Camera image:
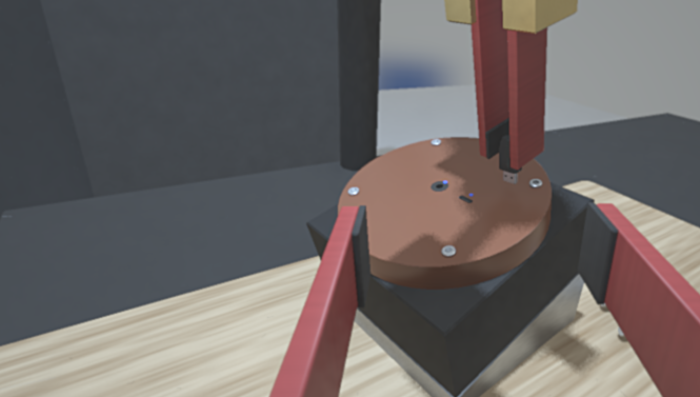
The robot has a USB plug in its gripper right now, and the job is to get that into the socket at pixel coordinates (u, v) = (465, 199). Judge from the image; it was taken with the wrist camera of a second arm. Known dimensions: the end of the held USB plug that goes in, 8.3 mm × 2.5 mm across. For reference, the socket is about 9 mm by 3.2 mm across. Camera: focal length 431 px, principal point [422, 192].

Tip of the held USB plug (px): [510, 181]
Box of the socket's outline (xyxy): [458, 195, 472, 203]
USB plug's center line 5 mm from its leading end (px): [510, 173]
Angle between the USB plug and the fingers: 9°
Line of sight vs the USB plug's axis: 64°
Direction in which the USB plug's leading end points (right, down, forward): [0.09, 0.88, 0.46]
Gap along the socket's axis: 4 mm
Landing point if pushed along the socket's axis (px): [510, 187]
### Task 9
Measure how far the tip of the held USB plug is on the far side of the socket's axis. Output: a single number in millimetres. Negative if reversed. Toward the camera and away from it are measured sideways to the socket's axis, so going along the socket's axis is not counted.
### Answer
8
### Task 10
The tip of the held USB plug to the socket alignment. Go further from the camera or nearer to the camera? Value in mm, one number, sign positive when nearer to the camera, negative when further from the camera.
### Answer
8
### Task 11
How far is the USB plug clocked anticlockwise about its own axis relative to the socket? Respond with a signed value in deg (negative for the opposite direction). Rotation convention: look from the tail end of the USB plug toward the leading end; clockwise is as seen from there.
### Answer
1
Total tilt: 9°
